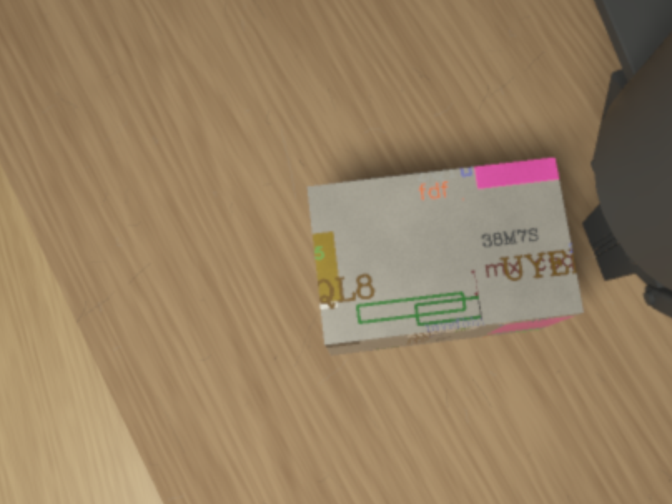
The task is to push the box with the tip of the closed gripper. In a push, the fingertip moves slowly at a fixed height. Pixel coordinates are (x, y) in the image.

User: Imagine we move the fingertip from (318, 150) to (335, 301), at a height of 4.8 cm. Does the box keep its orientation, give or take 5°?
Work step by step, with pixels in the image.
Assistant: In the image, it goes mostly down.
The center of mass is at (433, 264). Projected to the push's height, it's at (436, 259).
The push's line passes left of the center of mass.
Pushing down, left of the center of mass, turns it counterclockwise.
Answer: No.
